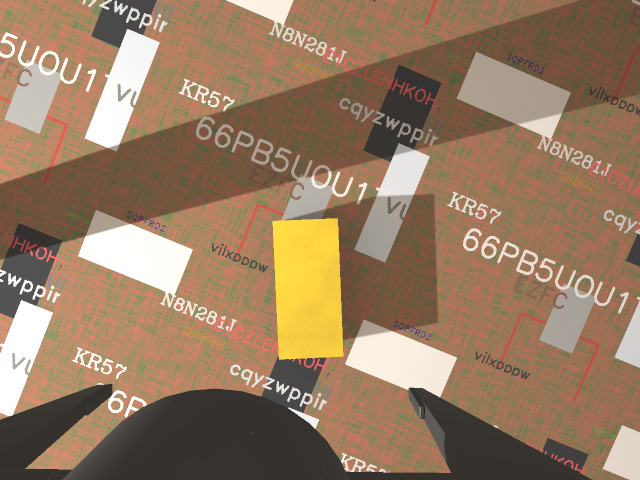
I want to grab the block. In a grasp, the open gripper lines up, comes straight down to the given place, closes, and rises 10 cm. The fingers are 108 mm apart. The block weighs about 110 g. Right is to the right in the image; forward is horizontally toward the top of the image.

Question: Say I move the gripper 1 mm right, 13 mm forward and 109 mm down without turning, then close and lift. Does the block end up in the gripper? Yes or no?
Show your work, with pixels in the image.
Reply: Open fingertips: (204, 298) and (369, 300)
Their height above the table: 26 mm
Way in: clear.
The fingers overlap it by 7 mm from their tips.
Width at the pads: 40 mm
Once gripped, the pads press on it head-on.
Weight: about 110 g
Center of mass: (308, 285), 8 mm horizontally from the middle of where it's gripped
The pads can hold that.
Answer: Yes

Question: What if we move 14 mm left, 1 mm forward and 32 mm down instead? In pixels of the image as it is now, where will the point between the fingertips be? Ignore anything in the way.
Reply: (240, 357)

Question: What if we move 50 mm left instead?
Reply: (122, 391)

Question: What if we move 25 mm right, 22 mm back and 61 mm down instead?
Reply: (326, 380)

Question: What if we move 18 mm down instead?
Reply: (267, 371)

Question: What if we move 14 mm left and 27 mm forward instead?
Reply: (221, 319)

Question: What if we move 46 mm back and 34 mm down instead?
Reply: (272, 456)
